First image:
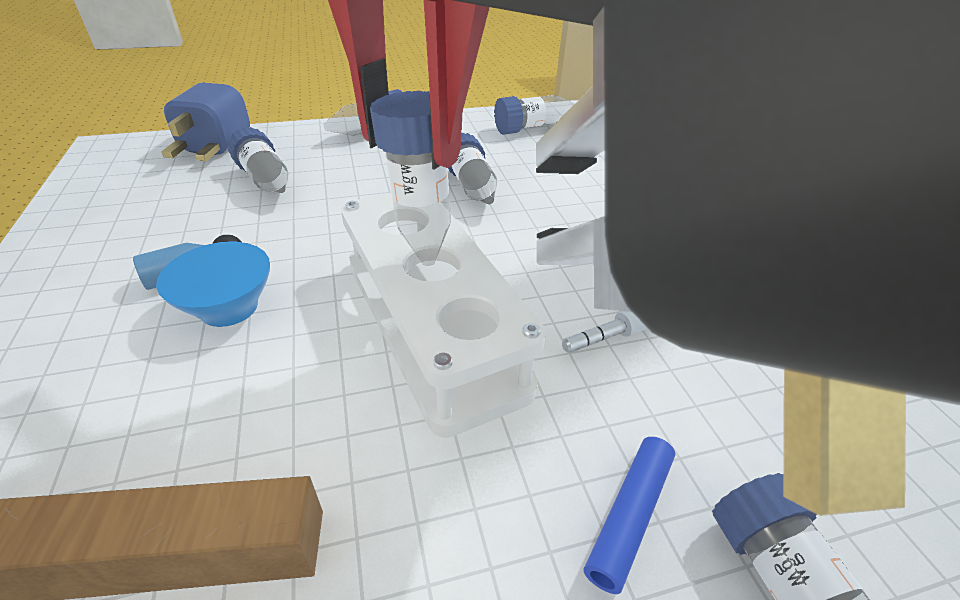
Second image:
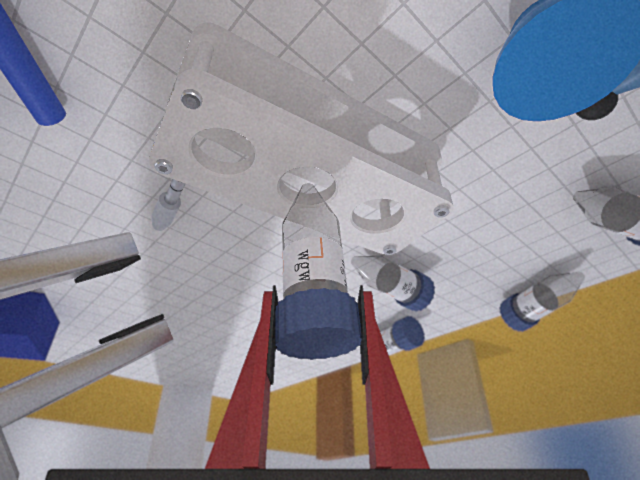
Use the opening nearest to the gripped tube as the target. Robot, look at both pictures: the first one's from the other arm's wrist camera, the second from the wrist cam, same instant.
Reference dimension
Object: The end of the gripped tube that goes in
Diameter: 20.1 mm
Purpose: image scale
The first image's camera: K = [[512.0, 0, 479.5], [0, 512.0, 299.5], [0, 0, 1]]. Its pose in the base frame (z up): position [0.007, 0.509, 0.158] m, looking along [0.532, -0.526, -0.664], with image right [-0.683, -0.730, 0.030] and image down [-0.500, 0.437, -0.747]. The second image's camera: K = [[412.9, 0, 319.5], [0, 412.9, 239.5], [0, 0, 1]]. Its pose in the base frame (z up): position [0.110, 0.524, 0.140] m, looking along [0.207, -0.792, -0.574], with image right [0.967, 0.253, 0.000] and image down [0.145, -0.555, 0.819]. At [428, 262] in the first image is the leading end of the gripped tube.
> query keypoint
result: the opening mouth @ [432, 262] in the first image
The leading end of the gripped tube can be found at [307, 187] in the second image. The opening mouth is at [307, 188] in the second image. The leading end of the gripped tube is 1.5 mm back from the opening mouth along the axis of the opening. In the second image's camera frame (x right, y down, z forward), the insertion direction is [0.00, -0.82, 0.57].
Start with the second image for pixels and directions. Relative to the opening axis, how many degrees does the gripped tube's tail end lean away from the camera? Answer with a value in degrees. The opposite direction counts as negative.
0
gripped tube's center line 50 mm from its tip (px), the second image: [316, 309]
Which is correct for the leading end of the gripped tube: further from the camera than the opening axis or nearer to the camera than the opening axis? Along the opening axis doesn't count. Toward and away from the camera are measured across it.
nearer
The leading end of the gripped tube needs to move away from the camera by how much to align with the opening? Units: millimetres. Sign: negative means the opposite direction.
2.2
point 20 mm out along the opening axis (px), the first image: [430, 219]
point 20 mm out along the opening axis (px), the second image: [306, 231]
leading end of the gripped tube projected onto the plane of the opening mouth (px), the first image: [428, 265]
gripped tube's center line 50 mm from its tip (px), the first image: [414, 137]
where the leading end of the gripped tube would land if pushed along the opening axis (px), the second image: [307, 184]
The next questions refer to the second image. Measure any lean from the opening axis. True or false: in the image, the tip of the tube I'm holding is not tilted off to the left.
False
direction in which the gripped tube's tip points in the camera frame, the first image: [0.03, 0.77, 0.64]
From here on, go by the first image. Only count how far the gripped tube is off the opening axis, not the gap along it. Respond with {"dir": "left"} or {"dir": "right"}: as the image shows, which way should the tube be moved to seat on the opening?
{"dir": "right"}
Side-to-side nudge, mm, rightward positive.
1.4 mm
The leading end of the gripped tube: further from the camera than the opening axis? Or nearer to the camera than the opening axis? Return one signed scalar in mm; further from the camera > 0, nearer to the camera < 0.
-1.6
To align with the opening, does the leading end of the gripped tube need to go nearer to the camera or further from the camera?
further
